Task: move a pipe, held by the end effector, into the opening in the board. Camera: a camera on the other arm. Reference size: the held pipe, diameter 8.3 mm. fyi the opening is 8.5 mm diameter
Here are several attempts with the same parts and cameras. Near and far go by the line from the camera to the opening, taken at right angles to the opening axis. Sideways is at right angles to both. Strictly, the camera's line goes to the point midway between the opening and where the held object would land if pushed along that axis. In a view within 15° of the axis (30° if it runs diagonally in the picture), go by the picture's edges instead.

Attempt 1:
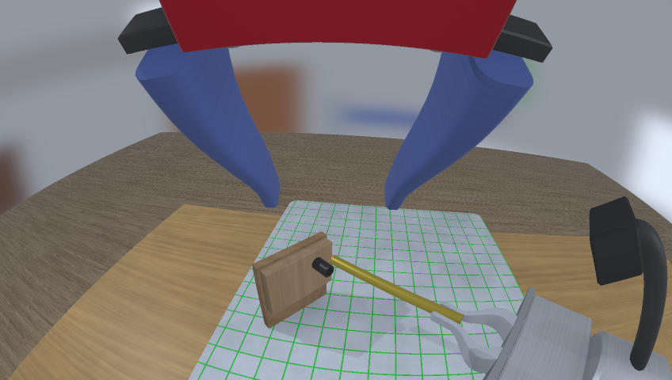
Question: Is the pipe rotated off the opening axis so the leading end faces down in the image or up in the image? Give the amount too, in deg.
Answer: down, 5 degrees
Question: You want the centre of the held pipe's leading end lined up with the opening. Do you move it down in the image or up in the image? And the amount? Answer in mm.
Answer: down, 10 mm
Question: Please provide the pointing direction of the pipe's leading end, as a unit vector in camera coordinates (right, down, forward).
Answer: [-0.76, -0.26, 0.60]
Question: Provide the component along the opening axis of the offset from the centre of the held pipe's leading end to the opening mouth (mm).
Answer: 1 mm

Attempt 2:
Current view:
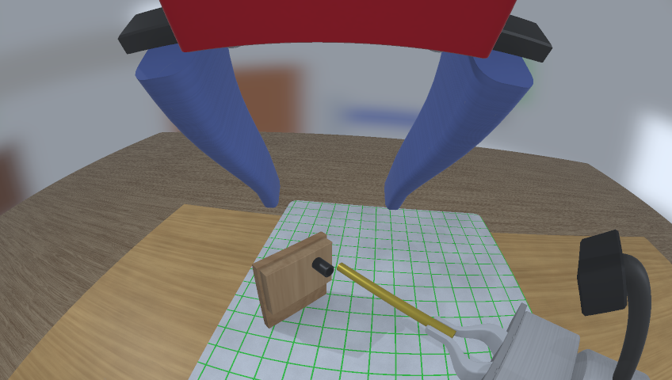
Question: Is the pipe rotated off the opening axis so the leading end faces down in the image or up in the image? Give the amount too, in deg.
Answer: 0 degrees
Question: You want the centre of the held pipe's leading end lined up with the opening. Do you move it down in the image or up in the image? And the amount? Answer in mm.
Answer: down, 9 mm
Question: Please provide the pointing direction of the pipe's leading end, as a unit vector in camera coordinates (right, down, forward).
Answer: [-0.70, -0.31, 0.65]
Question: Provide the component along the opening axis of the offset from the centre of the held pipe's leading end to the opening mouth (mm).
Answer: 0 mm

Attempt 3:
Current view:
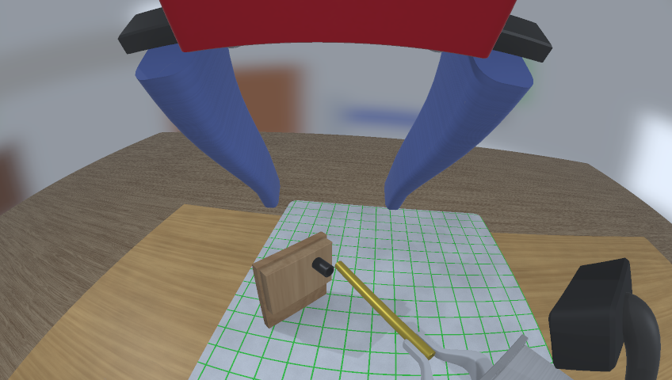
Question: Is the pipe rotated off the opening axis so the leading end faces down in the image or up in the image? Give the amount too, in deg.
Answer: up, 10 degrees
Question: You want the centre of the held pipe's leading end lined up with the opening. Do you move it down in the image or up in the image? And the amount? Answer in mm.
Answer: down, 10 mm
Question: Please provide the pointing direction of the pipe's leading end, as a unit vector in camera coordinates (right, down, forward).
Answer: [-0.50, -0.35, 0.79]
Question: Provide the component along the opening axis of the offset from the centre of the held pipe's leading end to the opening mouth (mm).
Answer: 1 mm

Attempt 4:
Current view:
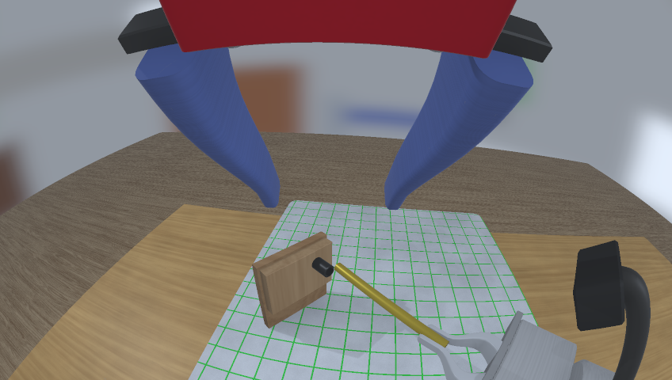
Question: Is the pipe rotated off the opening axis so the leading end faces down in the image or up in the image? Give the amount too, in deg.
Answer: up, 4 degrees
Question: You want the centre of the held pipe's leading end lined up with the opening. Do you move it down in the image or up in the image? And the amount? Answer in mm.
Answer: down, 8 mm
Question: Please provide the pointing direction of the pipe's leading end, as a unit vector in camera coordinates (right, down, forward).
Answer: [-0.65, -0.36, 0.66]
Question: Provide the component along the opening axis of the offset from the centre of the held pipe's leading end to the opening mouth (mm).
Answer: 0 mm

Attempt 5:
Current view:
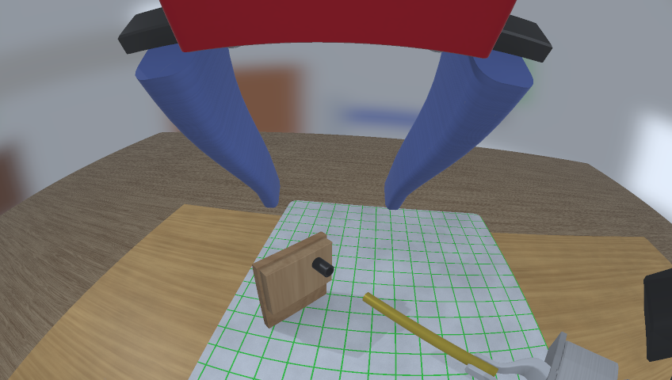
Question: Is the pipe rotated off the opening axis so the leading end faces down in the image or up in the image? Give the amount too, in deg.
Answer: 0 degrees
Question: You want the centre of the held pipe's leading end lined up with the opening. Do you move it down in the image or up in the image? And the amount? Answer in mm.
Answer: 0 mm
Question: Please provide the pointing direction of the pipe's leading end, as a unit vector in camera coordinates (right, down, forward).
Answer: [-0.70, -0.31, 0.65]
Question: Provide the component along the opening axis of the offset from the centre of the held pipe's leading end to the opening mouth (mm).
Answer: 42 mm
